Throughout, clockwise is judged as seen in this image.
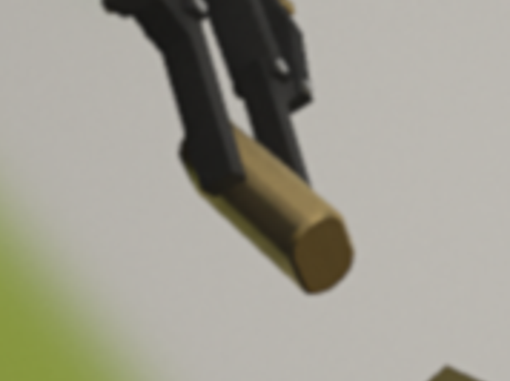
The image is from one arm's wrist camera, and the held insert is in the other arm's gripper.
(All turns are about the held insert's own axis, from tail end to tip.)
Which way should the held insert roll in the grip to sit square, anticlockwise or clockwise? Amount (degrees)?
Anticlockwise, 24.7°
